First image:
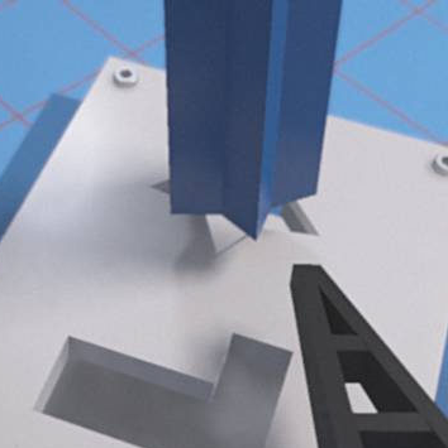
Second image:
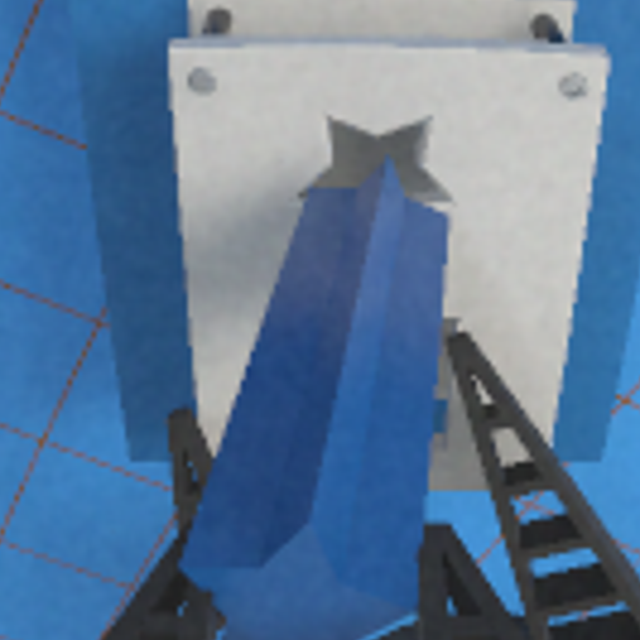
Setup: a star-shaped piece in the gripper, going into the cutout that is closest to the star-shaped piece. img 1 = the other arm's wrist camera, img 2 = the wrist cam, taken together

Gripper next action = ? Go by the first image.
Swing the star-shaped piece's back end 6° to the right and 6° toward the viewer, pivoting on its tip. Roll it 28° clockwise, as seen from its back end. Move the star-shaped piece 1 mm to the right and 5 mm away from the viewer. Then slide it straight in.

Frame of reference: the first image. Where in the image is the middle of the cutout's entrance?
(241, 190)

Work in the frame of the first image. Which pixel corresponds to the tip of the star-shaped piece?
(238, 188)

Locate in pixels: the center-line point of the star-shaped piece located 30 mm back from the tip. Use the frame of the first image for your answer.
(246, 23)

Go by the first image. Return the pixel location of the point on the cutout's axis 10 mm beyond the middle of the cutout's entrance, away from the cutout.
(249, 149)

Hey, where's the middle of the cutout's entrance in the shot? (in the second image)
(374, 180)

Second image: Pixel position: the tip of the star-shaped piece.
(376, 221)

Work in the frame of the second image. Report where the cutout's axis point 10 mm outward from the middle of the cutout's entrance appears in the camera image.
(376, 207)

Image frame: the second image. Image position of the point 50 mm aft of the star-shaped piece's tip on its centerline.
(343, 376)

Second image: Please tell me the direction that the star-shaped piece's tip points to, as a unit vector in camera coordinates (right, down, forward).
[0.11, -0.66, 0.74]

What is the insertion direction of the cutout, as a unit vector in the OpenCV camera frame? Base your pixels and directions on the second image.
[-0.01, -0.73, 0.69]

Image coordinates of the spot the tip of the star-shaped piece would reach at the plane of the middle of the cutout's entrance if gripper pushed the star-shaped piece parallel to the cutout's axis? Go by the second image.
(374, 206)

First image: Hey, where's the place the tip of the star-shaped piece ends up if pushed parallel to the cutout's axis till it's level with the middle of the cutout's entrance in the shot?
(234, 212)

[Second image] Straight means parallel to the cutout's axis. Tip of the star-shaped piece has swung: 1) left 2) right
2
